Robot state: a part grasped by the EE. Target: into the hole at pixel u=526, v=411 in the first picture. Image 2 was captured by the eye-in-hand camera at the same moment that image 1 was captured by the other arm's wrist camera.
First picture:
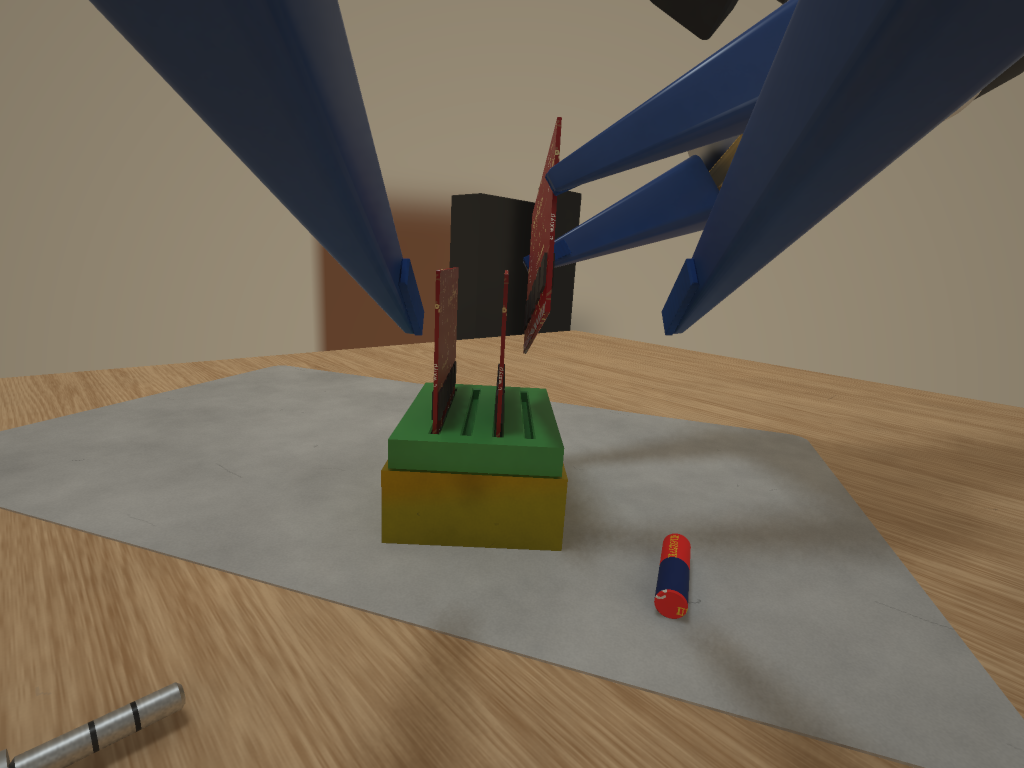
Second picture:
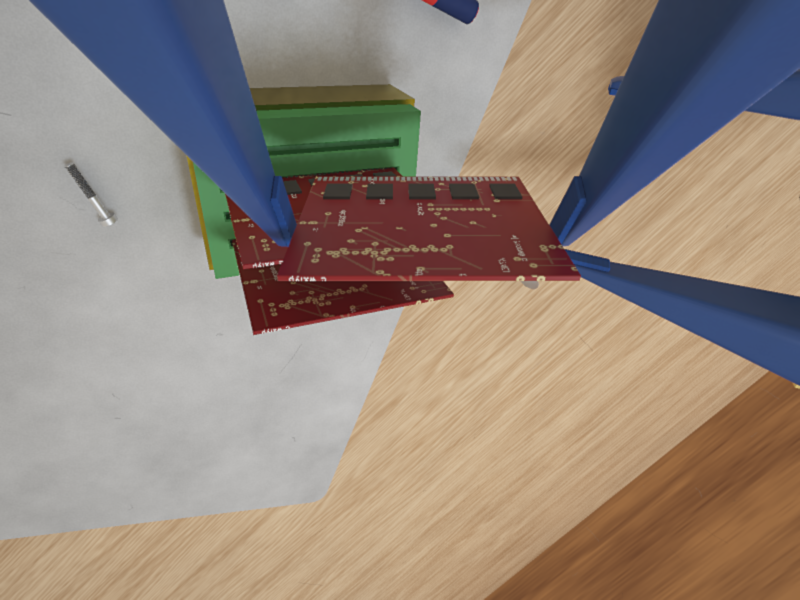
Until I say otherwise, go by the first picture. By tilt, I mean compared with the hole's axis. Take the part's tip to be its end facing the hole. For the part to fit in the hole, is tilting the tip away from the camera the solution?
Yes
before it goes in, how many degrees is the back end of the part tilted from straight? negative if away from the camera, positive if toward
-21°
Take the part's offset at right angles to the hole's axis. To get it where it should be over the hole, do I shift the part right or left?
left
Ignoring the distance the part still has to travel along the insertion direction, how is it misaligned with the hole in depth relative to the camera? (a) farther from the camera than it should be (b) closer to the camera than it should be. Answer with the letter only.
b
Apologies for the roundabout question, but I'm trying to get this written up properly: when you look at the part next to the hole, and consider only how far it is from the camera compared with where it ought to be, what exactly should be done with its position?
Move it farther from the camera
